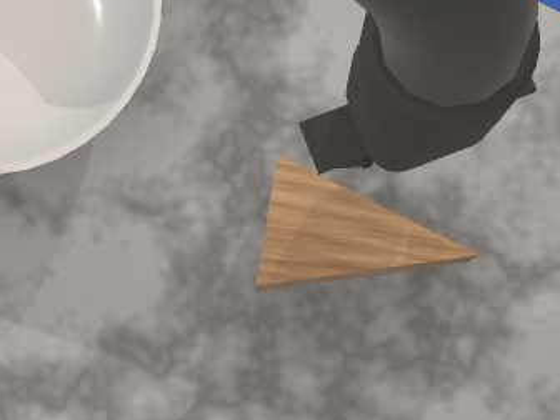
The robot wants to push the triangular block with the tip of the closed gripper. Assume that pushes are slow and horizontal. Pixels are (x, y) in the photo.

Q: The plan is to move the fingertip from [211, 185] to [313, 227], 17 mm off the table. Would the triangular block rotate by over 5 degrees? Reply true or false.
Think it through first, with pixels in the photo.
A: In the photo, it goes mostly right.
The center of mass is at [335, 235].
The push's line passes through the center of mass.
Pushing right, through the center of mass, slides it with almost no turn.
Answer: false
